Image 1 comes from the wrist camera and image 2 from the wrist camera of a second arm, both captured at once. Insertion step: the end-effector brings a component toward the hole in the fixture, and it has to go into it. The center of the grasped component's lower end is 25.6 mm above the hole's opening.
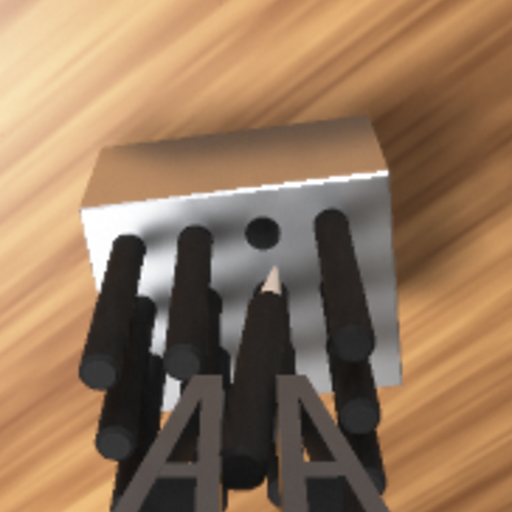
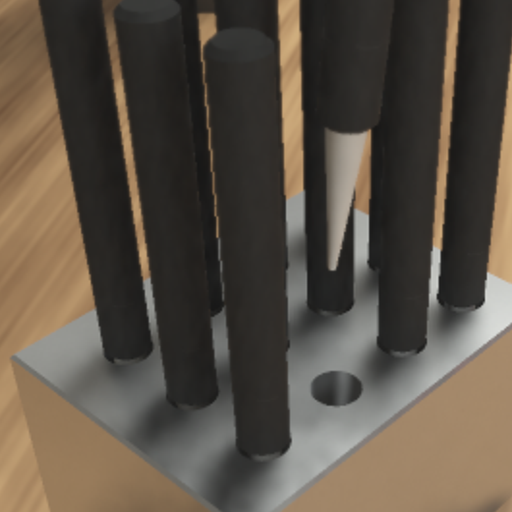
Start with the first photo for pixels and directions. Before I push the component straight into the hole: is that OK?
Not yet. Tilt the component's rear end 5 degrees to the right and 2 degrees further from the camera, pivoting on its tip. Shift the component 2.3 mm to the left and 1.5 mm further from the camera. Then slide it straight in.
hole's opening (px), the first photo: (262, 233)
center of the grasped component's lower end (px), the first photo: (275, 268)
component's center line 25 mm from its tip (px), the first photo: (267, 312)
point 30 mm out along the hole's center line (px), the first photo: (265, 283)
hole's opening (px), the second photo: (336, 388)
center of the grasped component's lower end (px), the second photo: (331, 268)
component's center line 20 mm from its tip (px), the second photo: (345, 141)
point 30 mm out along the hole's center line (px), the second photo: (335, 231)
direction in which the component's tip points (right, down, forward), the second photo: [-0.07, 0.78, 0.62]
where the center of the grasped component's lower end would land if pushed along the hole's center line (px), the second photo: (332, 399)
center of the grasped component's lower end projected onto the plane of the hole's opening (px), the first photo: (272, 227)
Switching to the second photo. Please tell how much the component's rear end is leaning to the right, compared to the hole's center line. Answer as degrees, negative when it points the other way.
5
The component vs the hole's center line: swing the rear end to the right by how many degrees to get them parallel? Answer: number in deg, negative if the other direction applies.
-5
